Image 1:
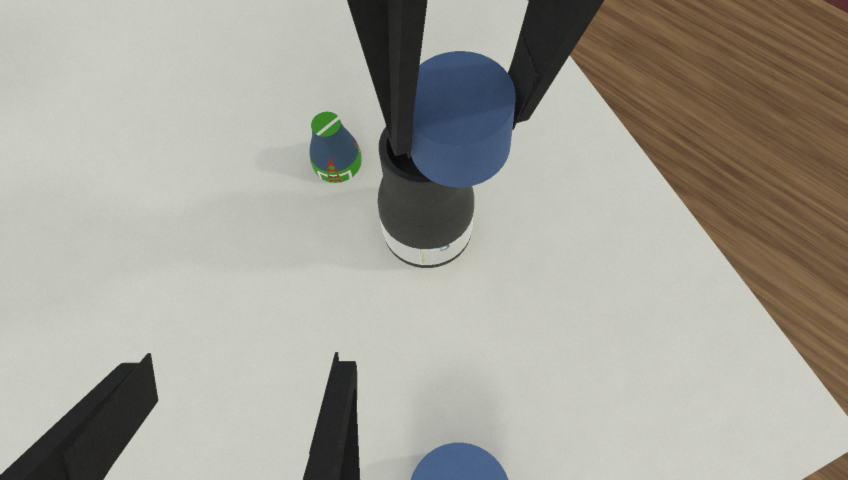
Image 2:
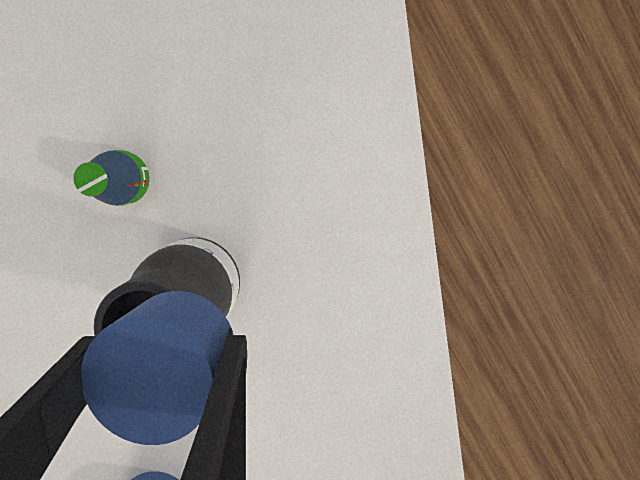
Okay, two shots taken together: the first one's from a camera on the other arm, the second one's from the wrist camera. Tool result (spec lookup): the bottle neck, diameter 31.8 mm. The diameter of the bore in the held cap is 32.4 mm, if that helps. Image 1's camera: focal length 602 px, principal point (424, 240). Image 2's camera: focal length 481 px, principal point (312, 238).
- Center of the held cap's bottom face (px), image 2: (180, 345)
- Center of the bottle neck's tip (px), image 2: (142, 330)
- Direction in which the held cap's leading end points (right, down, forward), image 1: [0.08, 0.39, 0.92]
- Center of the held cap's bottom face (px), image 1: (460, 143)

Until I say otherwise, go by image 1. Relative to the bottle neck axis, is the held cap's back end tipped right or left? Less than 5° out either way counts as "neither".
neither

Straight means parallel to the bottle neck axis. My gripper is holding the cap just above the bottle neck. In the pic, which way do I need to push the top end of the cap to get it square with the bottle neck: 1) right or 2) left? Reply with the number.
1

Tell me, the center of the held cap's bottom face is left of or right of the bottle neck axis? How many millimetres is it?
Right, 12.9 mm

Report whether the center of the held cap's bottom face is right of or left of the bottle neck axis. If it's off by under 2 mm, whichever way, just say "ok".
Right
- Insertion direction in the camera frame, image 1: [0.03, 0.41, 0.91]
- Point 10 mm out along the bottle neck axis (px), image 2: (130, 342)

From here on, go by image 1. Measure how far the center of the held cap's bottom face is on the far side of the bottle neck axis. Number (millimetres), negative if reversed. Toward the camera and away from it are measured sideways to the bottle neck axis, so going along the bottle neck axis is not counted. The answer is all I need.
-0.3
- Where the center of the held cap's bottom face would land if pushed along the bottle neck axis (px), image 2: (181, 343)
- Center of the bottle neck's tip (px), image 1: (423, 144)
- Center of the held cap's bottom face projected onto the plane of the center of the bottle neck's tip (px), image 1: (459, 145)
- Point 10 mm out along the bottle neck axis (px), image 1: (422, 128)
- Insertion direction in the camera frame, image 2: [0.01, -0.14, 0.99]
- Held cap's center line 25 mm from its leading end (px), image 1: (458, 100)

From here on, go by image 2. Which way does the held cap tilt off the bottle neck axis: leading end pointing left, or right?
Right

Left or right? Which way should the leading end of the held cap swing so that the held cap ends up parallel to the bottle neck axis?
Left
